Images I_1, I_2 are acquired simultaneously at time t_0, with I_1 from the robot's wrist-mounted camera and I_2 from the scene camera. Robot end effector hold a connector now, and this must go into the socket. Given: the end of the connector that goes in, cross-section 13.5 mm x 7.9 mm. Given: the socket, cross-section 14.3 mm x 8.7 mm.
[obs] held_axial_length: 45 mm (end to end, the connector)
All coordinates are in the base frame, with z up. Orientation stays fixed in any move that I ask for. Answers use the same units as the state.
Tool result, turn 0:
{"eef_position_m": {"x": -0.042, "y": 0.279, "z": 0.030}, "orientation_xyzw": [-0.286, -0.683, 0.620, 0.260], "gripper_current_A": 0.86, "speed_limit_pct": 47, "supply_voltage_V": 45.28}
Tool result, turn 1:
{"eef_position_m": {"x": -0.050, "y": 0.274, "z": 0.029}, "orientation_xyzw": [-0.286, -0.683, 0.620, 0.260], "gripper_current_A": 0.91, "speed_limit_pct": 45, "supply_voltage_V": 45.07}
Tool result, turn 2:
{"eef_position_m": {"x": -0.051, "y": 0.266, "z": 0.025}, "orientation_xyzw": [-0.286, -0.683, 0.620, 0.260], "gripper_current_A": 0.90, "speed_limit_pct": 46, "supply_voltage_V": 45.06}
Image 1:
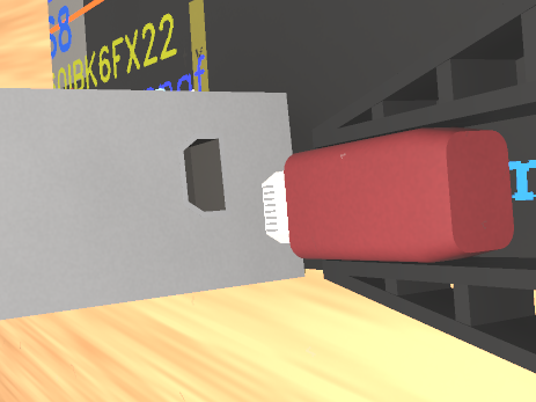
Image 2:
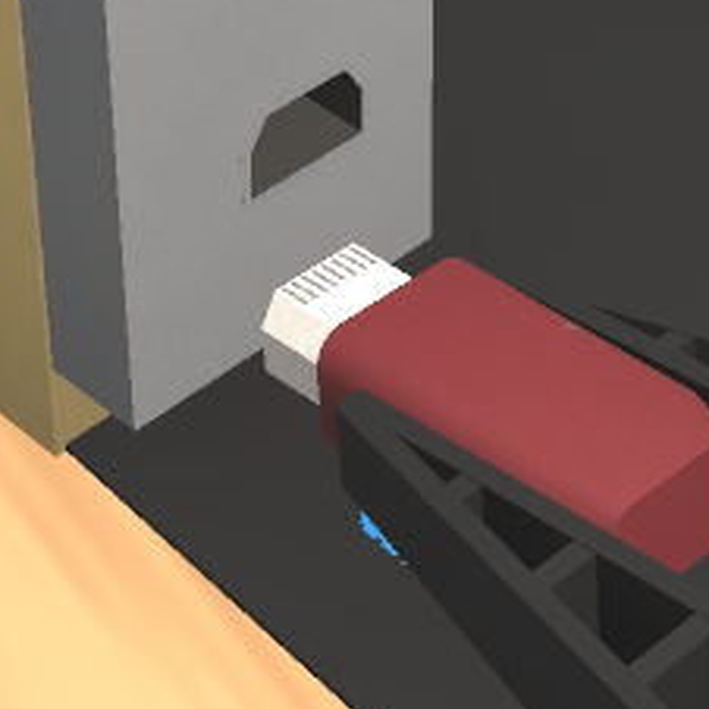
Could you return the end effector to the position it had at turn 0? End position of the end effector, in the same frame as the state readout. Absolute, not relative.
{"x": -0.042, "y": 0.279, "z": 0.030}
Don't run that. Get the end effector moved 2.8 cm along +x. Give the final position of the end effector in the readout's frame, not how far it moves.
{"x": -0.023, "y": 0.266, "z": 0.025}
